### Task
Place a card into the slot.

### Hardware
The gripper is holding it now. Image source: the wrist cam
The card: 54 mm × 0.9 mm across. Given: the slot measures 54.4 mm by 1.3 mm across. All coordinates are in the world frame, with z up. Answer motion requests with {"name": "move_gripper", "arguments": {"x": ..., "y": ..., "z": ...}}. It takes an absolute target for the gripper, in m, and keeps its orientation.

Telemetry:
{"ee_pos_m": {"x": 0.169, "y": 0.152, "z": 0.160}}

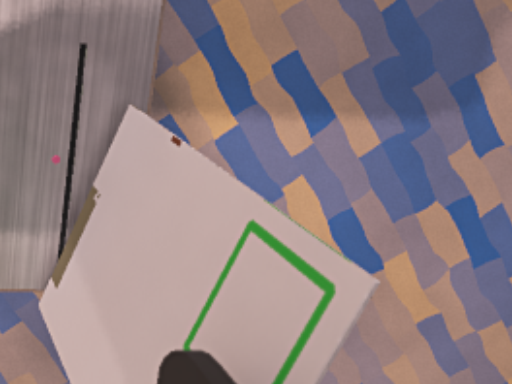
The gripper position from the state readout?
{"x": 0.169, "y": 0.152, "z": 0.160}
